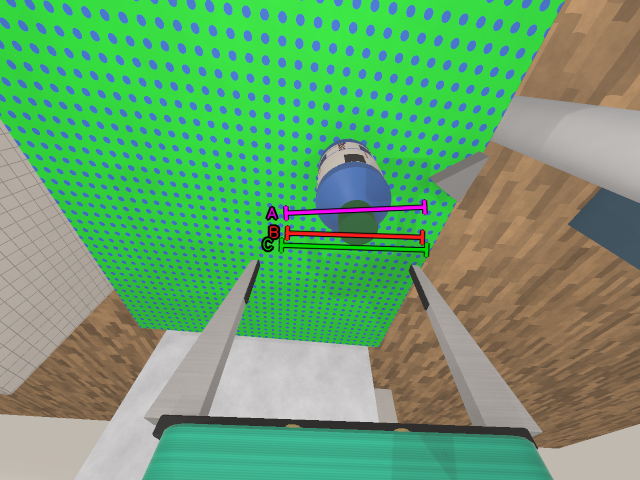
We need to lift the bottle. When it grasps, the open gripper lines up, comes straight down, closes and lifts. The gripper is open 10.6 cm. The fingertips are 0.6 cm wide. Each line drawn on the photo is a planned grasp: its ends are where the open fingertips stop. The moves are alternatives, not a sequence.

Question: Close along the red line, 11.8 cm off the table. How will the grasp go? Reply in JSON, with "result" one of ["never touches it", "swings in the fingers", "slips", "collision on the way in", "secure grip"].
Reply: {"result": "slips"}

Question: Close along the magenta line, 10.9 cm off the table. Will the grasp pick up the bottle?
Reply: Yes.

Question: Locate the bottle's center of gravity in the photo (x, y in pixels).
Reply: (349, 186)
